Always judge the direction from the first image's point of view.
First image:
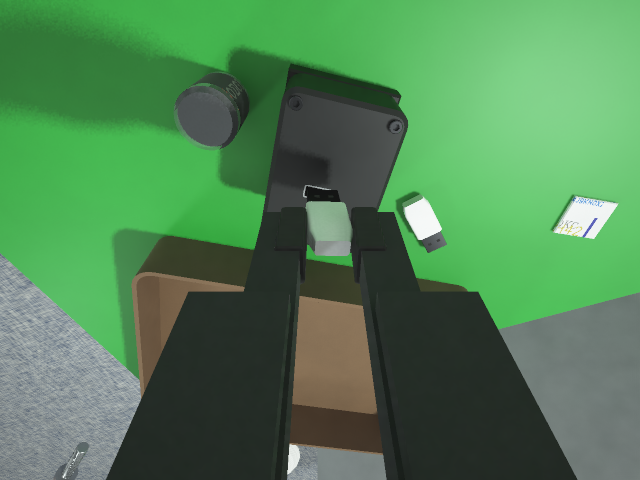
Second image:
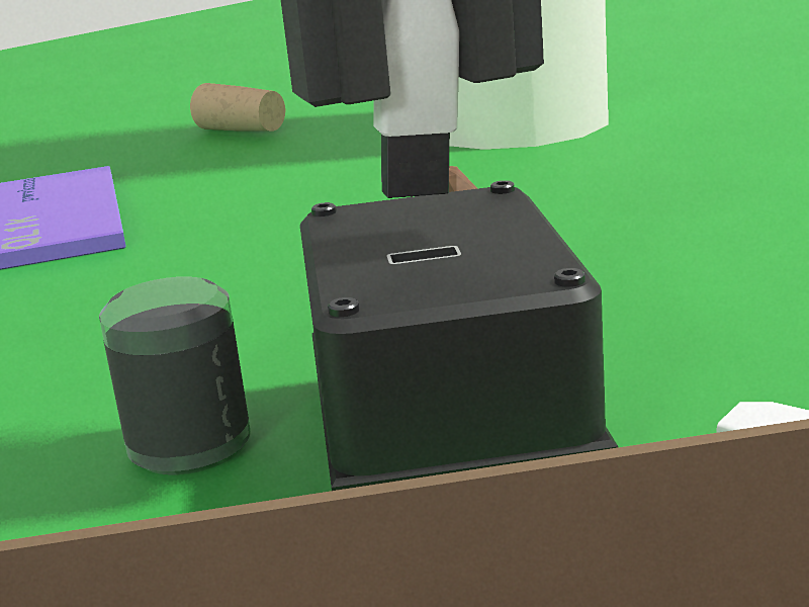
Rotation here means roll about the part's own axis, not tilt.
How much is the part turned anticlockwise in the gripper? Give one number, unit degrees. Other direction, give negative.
-4.6
